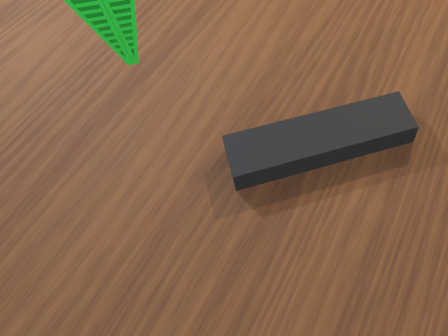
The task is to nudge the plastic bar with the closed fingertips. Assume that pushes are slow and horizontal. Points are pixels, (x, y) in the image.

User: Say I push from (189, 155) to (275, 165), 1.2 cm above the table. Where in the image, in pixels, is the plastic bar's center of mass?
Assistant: (321, 138)

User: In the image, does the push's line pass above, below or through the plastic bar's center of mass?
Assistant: Below it

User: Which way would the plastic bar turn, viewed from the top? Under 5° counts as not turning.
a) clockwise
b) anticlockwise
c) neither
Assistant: b
